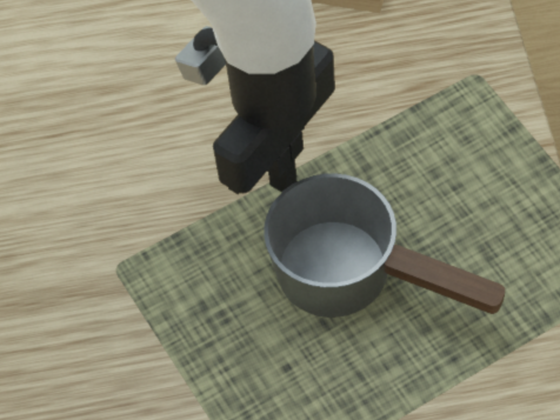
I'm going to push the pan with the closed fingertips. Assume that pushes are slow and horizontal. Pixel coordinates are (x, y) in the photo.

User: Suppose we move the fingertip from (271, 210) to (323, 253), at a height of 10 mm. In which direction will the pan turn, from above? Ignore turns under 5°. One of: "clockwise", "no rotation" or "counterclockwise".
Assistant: no rotation
